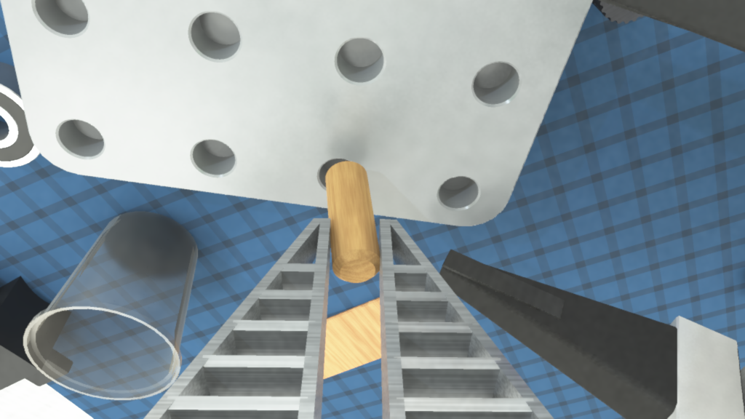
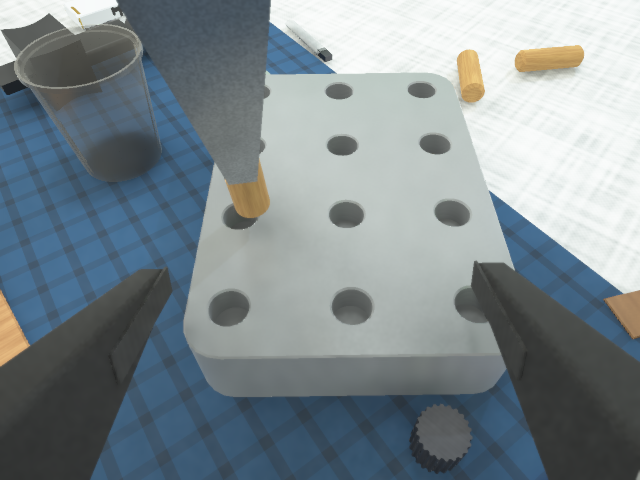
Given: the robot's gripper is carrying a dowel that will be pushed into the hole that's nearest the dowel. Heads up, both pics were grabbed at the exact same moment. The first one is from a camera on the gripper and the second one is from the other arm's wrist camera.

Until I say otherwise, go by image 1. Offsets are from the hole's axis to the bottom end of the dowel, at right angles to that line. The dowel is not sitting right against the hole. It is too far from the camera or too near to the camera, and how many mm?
Too near to the camera, by 5 mm.
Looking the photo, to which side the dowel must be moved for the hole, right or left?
Left
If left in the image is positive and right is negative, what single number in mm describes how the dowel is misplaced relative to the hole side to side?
-2 mm
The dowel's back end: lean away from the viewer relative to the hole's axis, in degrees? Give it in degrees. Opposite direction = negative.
4
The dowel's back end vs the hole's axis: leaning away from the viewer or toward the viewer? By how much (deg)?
4° away
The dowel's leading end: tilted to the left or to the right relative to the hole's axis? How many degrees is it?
6° left
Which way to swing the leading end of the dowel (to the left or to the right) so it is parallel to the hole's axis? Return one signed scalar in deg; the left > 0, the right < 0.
-6
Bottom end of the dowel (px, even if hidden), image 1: (346, 174)
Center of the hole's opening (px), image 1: (339, 176)
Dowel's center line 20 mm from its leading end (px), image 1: (352, 226)
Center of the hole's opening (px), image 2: (240, 215)
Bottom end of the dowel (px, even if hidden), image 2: (253, 206)
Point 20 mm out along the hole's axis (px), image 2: (230, 169)
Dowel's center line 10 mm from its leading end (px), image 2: (247, 186)
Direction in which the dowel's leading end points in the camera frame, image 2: [0.06, 0.54, 0.84]
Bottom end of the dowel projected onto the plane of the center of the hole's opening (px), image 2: (255, 217)
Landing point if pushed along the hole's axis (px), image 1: (346, 162)
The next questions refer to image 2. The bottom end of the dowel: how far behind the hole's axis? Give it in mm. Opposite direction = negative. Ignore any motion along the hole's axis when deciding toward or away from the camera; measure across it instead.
-2
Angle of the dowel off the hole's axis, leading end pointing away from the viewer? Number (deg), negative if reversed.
5
